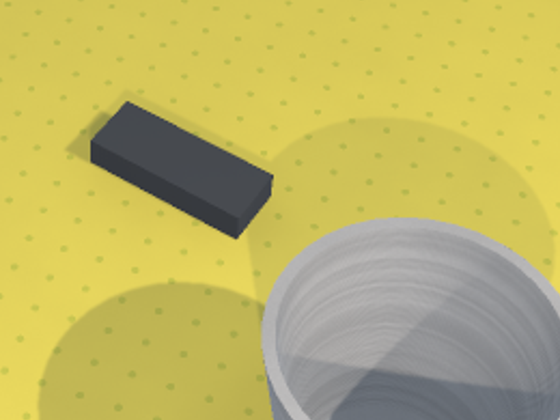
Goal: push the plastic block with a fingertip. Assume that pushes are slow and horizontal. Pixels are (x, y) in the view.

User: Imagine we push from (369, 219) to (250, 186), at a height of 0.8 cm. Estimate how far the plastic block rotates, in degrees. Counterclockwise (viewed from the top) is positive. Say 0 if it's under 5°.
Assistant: 0
